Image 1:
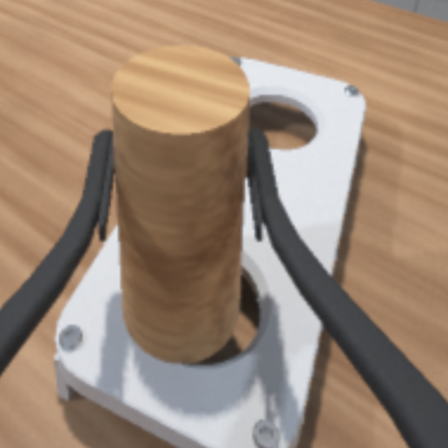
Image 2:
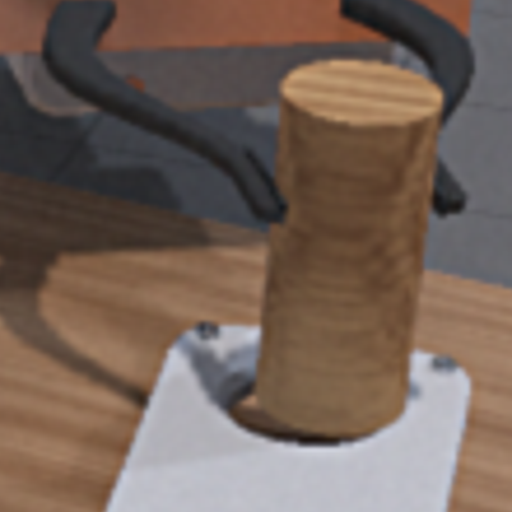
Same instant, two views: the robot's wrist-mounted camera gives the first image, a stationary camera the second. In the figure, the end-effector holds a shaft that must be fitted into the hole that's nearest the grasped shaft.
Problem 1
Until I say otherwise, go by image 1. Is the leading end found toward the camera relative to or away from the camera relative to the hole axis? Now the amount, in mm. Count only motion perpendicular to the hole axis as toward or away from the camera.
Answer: Toward, 1 mm

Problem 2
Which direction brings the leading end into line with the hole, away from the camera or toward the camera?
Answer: Away

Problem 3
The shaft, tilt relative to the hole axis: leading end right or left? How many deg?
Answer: 0 deg

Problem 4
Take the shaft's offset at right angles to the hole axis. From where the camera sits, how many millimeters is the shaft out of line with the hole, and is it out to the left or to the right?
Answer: 5 mm, to the left

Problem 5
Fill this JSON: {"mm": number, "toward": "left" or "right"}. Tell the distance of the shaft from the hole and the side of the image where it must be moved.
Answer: {"mm": 5, "toward": "right"}
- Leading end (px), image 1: (180, 300)
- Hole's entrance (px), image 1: (203, 295)
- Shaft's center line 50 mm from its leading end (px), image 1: (180, 123)
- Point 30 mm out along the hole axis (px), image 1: (204, 195)
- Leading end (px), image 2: (330, 397)
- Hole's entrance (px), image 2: (303, 403)
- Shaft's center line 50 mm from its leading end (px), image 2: (356, 142)
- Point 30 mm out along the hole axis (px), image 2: (318, 252)
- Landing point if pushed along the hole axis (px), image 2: (330, 398)
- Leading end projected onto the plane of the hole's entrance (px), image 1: (180, 300)
